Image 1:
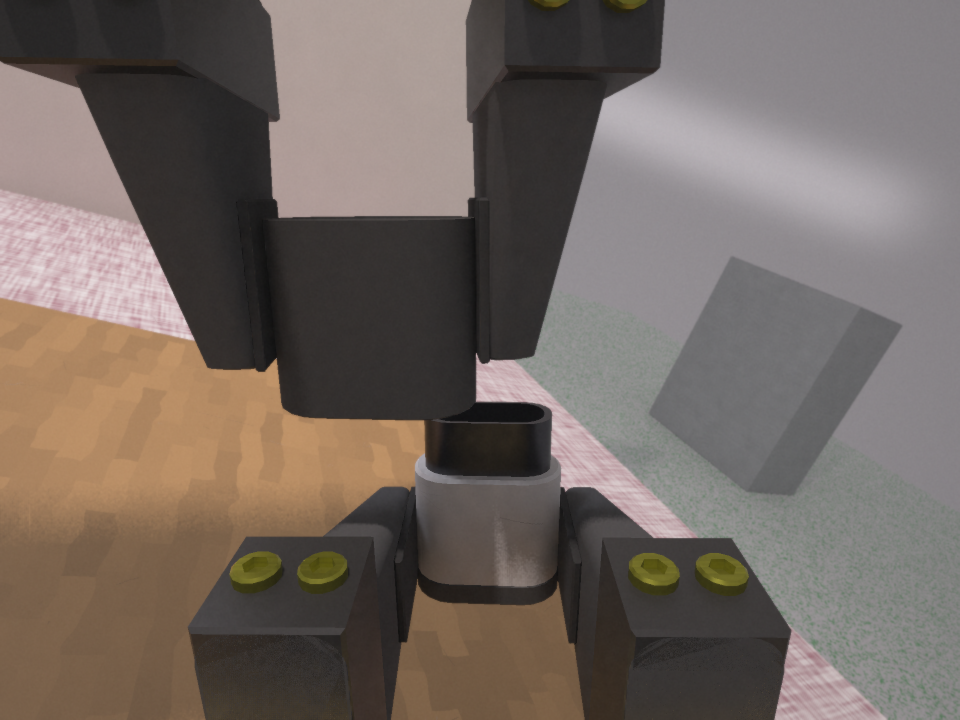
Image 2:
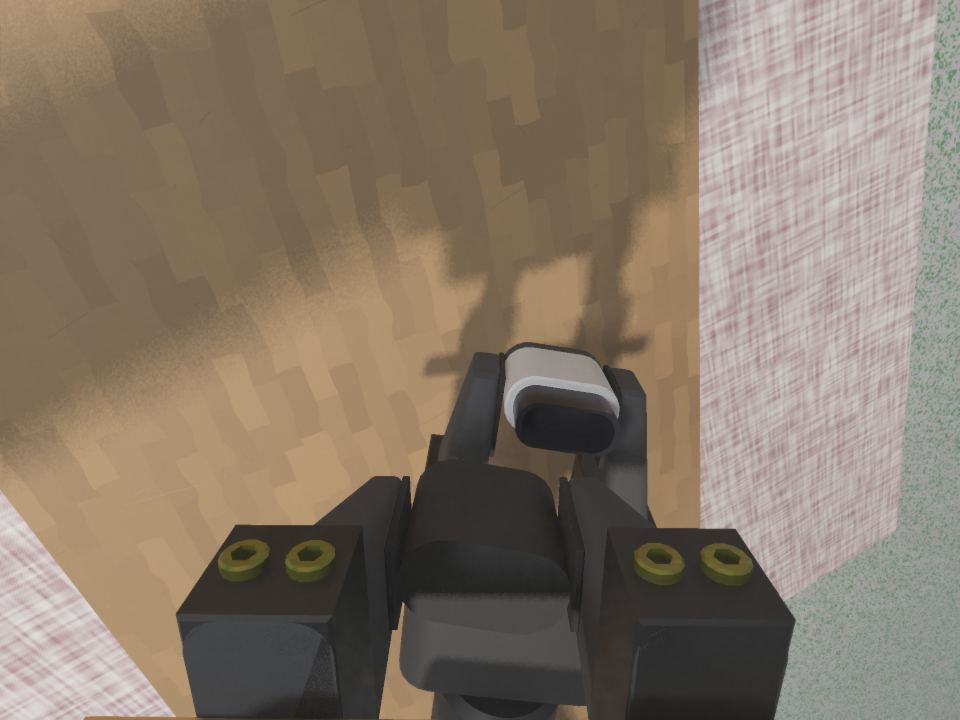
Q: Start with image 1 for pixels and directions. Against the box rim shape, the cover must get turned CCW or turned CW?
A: CCW
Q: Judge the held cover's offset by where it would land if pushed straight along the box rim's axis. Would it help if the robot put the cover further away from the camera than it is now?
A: Yes
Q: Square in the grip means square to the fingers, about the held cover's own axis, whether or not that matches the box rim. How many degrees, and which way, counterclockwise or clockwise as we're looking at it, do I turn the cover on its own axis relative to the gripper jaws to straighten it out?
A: 11 degrees counterclockwise
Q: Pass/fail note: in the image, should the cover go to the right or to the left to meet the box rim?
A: To the right
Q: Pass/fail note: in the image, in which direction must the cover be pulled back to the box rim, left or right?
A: Right
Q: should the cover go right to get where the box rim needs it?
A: yes
